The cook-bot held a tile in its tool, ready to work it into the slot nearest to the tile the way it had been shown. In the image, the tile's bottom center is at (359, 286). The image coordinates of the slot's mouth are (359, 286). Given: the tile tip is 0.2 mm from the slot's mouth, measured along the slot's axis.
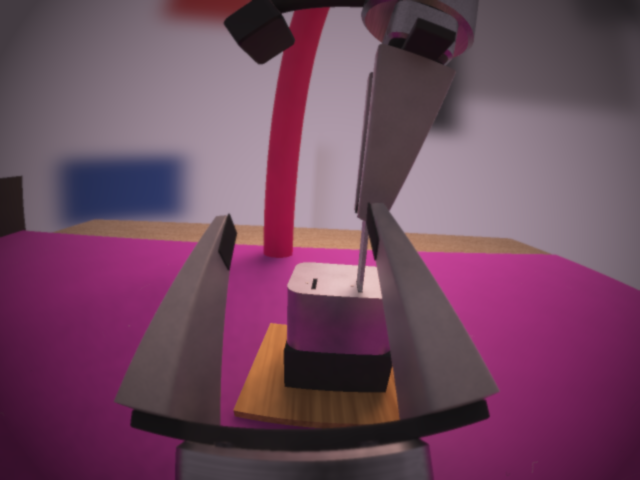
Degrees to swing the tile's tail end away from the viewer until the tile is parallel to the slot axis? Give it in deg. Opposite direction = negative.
0
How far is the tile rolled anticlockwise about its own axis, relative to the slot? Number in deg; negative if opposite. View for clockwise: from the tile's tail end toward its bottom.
0
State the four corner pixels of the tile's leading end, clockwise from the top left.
(356, 280), (360, 281), (362, 292), (358, 291)
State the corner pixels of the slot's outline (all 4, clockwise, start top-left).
(356, 281), (360, 281), (362, 292), (358, 292)
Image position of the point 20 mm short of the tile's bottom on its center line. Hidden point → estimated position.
(362, 253)
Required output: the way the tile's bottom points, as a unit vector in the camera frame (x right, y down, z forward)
[-0.07, 0.97, 0.22]
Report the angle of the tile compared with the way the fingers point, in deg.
11°
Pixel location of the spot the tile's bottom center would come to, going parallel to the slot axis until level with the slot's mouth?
(359, 286)
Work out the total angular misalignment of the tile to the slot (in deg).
0°
